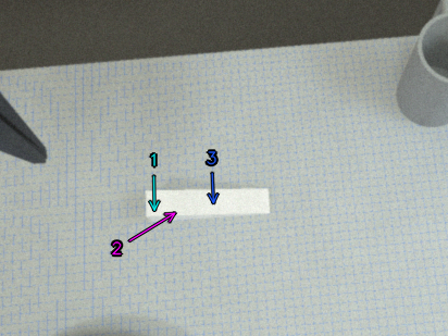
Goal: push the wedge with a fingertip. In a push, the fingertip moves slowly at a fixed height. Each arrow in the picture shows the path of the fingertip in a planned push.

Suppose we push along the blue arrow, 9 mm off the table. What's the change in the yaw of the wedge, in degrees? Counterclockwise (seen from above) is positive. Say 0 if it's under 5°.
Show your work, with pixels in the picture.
The push goes from (212, 173) to (213, 202).
In the picture, it goes mostly down.
The center of mass is at (195, 204).
The push's line passes right of the center of mass.
Pushing down, right of the center of mass, turns it clockwise.
Answer: -19
